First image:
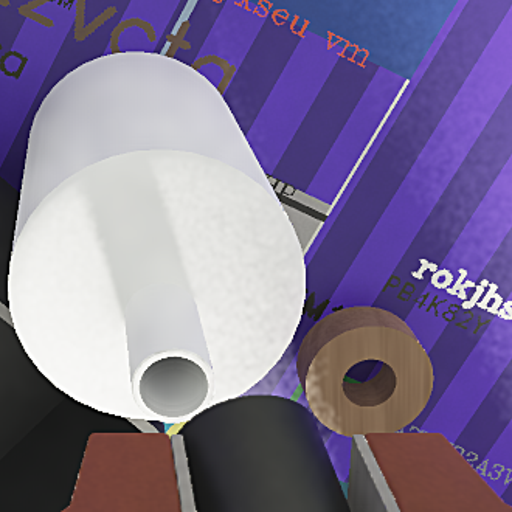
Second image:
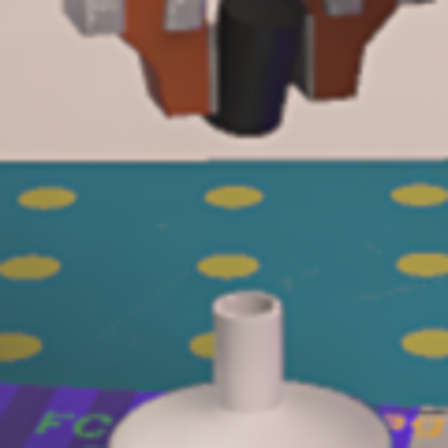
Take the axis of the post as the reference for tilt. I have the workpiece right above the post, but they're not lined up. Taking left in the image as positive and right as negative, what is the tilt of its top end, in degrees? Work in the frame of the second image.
-11°
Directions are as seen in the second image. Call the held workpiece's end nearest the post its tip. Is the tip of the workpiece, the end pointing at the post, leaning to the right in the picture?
No
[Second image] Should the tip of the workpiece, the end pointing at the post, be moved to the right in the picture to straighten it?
Yes
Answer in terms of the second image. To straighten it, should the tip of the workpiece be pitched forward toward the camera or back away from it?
The tip should be pitched forward toward the camera.
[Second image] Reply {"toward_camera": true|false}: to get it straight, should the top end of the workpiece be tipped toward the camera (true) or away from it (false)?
{"toward_camera": false}
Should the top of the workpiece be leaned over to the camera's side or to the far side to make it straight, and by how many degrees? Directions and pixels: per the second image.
To the far side, 15 degrees.
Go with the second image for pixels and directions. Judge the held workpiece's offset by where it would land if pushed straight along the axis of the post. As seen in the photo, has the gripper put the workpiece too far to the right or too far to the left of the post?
It has put it too far to the left.
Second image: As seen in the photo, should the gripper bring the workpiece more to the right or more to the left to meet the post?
It should bring it more to the right.
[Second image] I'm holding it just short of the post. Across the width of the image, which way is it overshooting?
To the left.
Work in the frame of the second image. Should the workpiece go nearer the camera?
Yes
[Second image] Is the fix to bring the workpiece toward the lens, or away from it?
Toward the lens, 16 mm.
